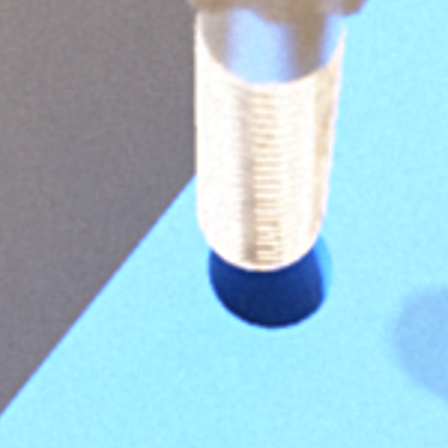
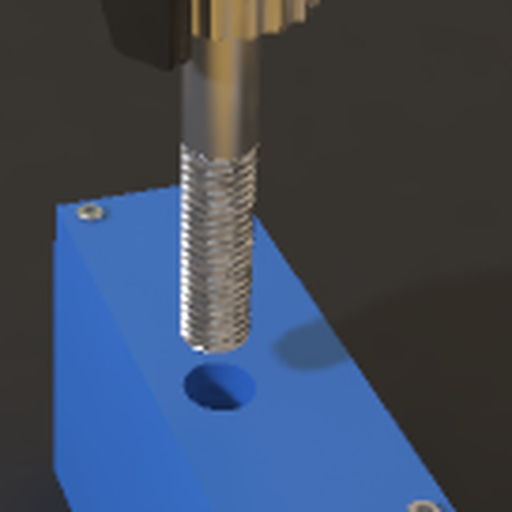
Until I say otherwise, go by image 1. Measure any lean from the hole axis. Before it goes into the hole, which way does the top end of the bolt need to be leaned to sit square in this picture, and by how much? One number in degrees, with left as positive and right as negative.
-4°
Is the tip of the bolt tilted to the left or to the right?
The tip is tilted to the right.
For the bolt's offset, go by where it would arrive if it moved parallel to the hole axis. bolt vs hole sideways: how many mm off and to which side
2 mm, left
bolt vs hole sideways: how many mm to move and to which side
2 mm, right
